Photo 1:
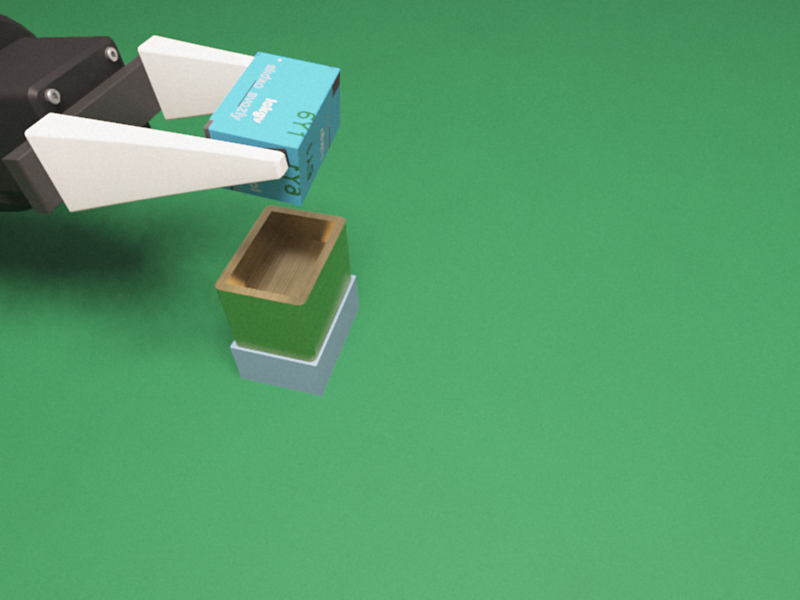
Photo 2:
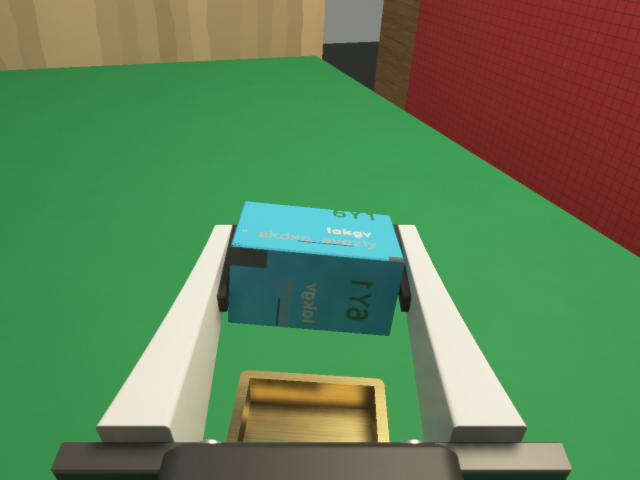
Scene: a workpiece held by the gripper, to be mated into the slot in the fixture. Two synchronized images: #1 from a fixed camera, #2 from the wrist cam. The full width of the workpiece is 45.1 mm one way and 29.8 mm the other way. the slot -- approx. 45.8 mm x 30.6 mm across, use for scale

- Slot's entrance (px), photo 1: (283, 251)
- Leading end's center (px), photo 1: (281, 155)
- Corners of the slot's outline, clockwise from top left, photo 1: (271, 210), (336, 222), (297, 297), (225, 283)
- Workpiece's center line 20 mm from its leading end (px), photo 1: (277, 107)
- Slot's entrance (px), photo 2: (309, 416)
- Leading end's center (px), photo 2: (309, 300)
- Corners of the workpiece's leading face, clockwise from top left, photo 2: (241, 269), (377, 282), (389, 336), (227, 323)
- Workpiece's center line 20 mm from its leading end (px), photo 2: (316, 242)
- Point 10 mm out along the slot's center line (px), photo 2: (311, 396)
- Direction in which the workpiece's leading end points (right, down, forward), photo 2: [-0.11, 0.89, 0.44]
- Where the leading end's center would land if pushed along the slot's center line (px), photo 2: (303, 402)
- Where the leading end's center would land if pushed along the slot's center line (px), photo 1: (299, 249)
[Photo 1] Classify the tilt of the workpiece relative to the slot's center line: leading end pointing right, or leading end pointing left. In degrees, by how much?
Left, 4°
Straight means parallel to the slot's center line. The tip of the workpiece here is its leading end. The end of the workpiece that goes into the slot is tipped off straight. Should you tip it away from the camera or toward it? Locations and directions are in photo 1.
toward
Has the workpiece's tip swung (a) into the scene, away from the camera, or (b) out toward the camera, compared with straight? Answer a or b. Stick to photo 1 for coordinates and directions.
a
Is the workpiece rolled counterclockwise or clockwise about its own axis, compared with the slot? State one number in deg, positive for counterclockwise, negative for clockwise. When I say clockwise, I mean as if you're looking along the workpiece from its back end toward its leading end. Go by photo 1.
2
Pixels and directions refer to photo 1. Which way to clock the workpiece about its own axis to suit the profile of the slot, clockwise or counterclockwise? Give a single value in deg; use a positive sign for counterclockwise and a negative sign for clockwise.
-2
